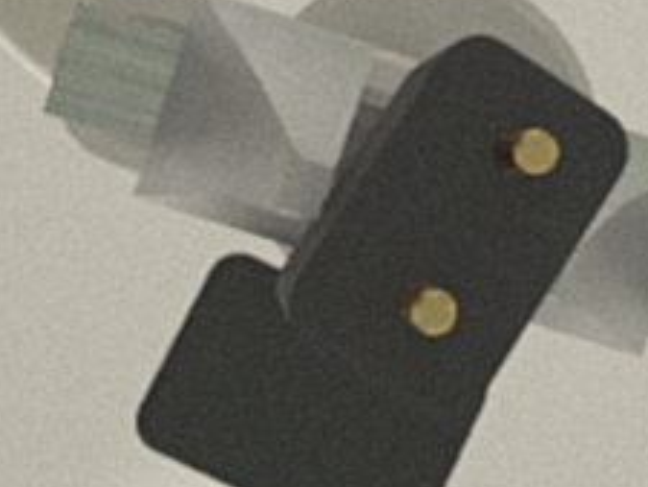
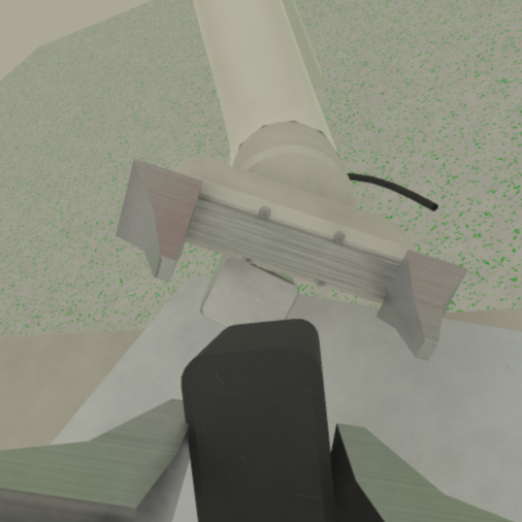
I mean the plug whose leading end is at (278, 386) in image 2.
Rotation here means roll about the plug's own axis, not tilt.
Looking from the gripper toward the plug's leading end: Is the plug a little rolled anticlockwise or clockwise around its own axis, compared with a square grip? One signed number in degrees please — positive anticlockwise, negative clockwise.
15

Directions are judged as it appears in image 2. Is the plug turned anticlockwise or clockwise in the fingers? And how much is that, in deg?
Anticlockwise, 15°

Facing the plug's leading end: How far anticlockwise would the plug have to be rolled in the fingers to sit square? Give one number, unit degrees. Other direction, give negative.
15
